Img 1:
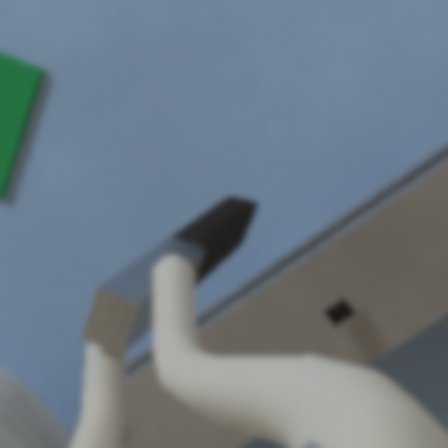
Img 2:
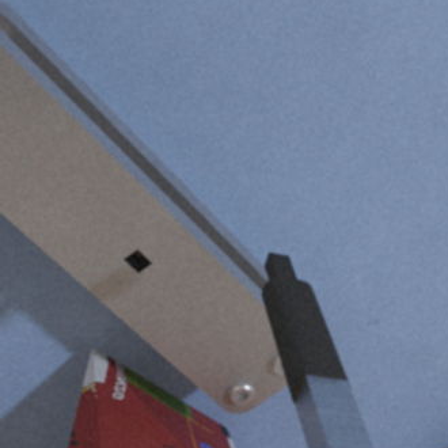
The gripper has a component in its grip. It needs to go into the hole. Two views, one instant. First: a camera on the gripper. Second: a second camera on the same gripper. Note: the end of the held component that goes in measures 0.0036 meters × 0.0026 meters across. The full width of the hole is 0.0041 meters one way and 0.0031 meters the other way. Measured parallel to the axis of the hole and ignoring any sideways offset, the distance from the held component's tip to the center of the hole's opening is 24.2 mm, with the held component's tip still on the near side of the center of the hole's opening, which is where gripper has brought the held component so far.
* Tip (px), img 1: (247, 210)
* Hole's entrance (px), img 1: (339, 312)
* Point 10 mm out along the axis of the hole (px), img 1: (338, 330)
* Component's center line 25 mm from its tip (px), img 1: (209, 241)
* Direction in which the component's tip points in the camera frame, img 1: [0.28, -0.19, 0.94]
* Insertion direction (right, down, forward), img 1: [0.16, -0.24, 0.96]
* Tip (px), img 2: (276, 260)
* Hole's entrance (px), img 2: (137, 261)
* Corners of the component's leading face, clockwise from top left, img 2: (268, 251), (288, 255), (284, 268), (263, 265)
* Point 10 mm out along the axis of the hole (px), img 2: (137, 292)
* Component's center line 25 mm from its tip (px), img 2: (302, 335)
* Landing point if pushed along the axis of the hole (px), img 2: (263, 188)
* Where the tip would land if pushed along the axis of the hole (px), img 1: (259, 179)

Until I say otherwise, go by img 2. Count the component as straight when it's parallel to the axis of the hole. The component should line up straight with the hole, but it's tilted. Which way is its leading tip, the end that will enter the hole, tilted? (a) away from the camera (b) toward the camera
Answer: a

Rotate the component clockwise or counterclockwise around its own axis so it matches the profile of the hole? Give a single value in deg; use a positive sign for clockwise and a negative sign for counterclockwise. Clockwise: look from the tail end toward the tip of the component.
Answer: +35

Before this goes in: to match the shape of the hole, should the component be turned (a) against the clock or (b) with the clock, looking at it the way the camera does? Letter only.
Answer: b

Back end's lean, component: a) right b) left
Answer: a

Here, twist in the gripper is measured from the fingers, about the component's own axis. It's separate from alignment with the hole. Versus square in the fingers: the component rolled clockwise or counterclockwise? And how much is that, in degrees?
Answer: 25 degrees counterclockwise

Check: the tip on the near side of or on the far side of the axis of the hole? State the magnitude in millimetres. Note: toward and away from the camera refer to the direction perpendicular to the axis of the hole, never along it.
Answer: 13.2 mm to the near side

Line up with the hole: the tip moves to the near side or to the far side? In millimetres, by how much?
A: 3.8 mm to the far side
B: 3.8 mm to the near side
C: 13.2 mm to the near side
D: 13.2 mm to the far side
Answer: D

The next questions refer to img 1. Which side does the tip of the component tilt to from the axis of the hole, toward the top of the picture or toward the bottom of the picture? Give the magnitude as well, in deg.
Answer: 3 degrees down
